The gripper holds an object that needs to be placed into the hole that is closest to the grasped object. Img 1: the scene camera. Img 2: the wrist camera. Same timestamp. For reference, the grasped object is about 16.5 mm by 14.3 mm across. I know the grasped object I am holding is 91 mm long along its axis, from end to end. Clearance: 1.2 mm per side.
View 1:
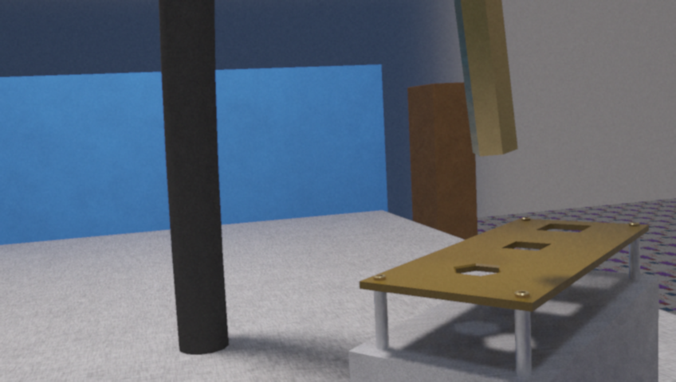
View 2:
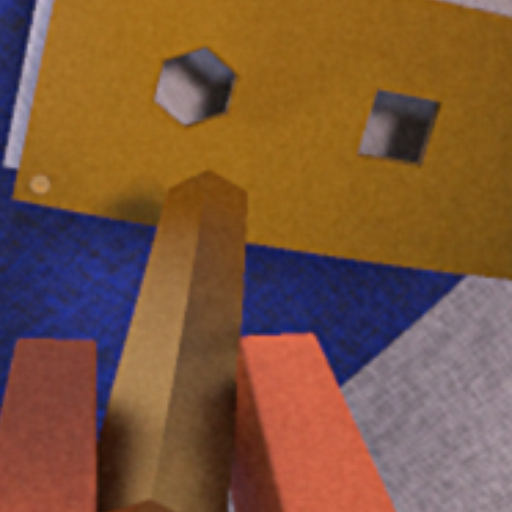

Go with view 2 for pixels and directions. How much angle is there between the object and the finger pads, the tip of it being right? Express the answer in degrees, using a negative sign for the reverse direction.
10
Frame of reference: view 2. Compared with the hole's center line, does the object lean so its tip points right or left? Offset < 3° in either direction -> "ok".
Right
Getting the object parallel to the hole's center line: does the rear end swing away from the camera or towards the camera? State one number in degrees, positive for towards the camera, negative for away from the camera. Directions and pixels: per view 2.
-6
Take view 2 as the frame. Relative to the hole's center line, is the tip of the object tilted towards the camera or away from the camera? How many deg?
Away, 6°
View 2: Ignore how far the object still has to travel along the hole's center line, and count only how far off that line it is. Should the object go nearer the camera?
Yes
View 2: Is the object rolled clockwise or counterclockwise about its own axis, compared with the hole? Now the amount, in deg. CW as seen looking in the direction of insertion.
Counterclockwise, 12°
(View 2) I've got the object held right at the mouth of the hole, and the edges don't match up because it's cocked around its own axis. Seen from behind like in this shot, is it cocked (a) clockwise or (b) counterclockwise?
b
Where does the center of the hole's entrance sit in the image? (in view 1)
(478, 269)
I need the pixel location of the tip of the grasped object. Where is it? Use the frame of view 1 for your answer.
(495, 150)
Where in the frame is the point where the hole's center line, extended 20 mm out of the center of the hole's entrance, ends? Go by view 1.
(476, 217)
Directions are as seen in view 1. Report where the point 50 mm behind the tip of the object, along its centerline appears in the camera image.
(478, 12)
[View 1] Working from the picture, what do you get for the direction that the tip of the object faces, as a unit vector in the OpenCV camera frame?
[0.17, 0.95, 0.25]
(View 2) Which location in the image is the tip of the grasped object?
(207, 211)
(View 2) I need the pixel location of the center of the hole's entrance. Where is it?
(195, 89)
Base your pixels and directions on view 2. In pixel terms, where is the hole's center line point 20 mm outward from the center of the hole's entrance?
(206, 120)
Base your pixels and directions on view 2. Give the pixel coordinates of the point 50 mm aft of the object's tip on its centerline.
(184, 353)
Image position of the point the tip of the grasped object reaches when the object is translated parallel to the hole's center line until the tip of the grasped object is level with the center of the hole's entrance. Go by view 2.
(184, 124)
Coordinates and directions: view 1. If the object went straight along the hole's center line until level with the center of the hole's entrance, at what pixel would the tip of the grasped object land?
(498, 271)
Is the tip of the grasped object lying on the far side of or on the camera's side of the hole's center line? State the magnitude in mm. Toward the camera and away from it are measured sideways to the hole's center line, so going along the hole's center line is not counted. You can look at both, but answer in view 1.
Camera's side, 4.0 mm
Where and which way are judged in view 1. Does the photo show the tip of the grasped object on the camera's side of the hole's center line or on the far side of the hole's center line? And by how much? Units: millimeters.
Camera's side, 4.0 mm
